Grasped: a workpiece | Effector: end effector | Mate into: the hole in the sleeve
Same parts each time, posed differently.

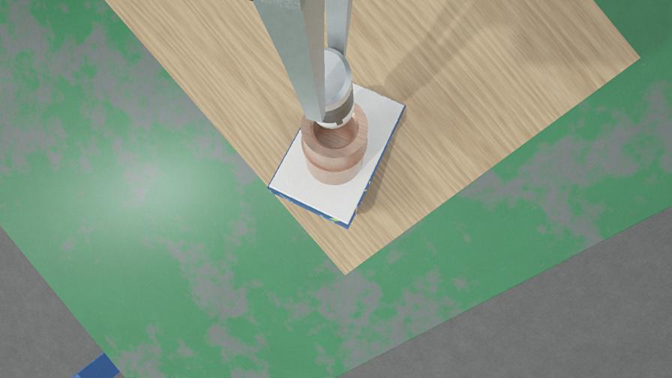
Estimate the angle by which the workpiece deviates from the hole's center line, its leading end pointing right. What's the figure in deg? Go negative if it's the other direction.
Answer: 5.1
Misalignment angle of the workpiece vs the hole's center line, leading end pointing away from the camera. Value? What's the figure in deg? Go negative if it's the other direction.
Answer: 13.9
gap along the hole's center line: 30 mm

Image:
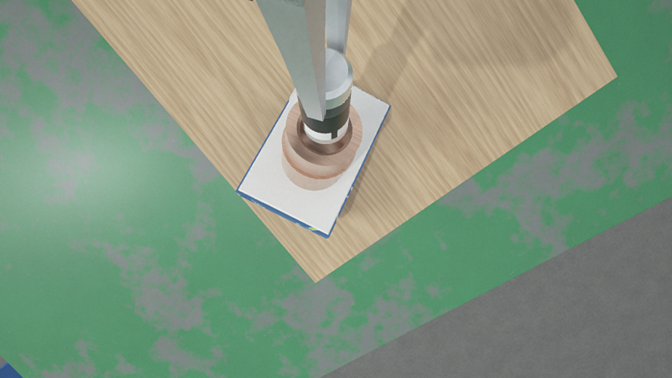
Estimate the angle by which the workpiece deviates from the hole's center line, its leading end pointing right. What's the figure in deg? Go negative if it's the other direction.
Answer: 9.6
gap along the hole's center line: 5 mm

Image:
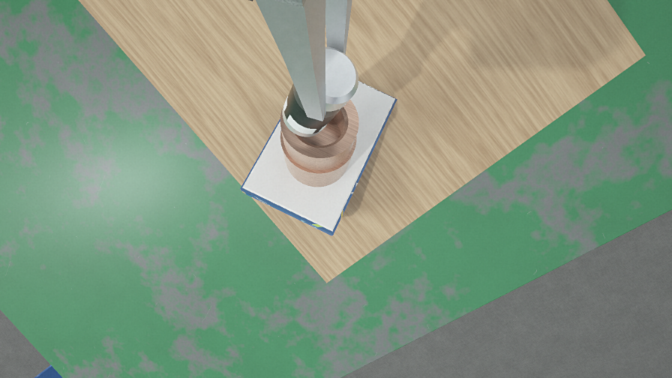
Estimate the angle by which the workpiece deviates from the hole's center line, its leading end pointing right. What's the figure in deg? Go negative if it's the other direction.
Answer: -14.0
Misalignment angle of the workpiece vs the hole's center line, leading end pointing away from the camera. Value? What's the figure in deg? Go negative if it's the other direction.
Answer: 4.7
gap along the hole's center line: 4 mm

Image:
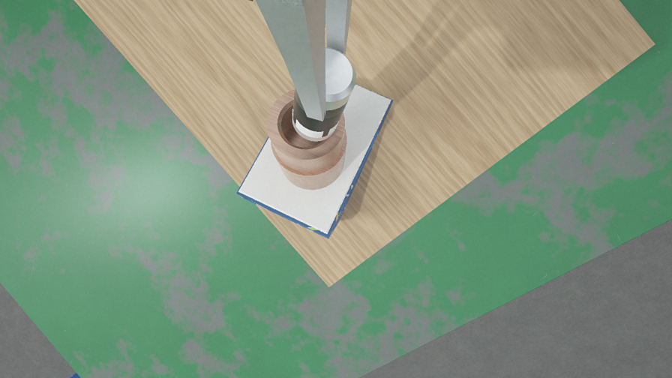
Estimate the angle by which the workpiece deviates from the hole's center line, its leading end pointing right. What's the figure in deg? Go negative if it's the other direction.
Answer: -8.6
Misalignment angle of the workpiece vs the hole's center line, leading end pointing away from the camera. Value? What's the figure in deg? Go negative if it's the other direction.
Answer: 3.8
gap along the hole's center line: 4 mm
